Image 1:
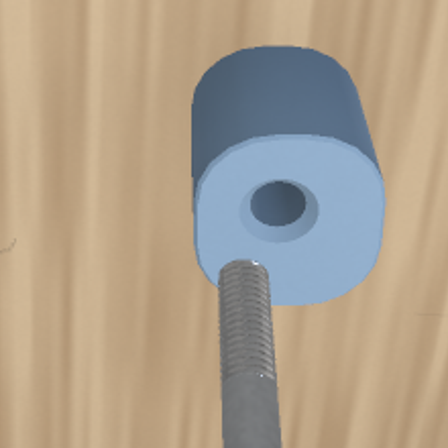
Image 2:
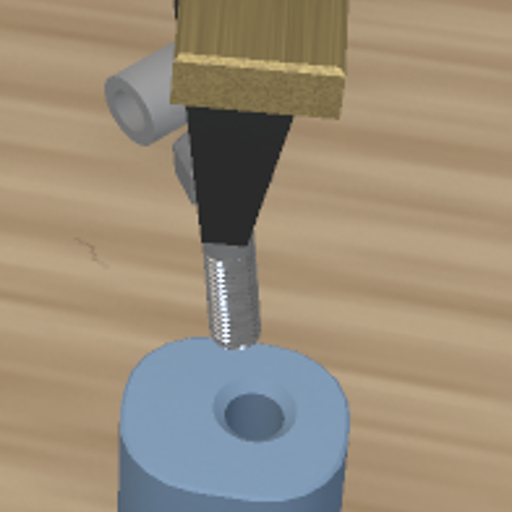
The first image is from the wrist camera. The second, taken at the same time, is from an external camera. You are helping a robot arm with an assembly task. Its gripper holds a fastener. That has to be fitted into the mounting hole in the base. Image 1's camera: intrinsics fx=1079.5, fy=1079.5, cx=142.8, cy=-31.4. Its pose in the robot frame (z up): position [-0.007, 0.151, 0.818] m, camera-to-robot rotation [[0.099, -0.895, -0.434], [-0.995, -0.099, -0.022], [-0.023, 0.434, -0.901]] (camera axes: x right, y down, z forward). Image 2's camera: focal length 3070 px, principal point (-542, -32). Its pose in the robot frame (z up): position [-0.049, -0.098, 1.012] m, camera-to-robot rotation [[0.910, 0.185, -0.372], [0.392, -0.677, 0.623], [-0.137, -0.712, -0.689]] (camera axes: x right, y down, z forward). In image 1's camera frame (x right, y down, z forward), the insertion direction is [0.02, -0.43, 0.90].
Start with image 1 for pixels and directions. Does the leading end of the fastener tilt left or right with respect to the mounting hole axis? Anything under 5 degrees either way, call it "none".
none

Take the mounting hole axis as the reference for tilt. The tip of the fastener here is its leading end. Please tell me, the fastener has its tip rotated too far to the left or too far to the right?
Too far to the right.

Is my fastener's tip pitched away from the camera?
No.

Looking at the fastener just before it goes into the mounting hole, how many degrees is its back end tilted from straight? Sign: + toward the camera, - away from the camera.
-5°

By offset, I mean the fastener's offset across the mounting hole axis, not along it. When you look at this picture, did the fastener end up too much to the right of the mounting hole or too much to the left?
left

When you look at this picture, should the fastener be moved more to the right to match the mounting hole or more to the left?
right

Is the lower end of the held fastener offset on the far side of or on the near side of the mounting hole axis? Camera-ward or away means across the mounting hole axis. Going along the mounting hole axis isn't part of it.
far side

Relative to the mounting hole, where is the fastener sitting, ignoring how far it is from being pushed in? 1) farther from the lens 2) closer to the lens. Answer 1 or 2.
1
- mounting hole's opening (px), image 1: (279, 211)
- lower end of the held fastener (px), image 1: (243, 276)
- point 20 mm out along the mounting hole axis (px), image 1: (296, 333)
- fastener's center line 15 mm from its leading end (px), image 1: (248, 384)
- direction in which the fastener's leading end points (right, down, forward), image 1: [0.04, -0.51, 0.86]
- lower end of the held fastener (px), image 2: (235, 332)
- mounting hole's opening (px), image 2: (254, 409)
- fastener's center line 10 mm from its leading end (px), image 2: (231, 275)
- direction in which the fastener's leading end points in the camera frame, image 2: [0.21, 0.73, 0.65]
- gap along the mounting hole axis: 0.0079 m
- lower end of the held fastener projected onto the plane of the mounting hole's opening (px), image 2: (233, 374)
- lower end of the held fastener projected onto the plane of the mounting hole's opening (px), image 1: (239, 231)
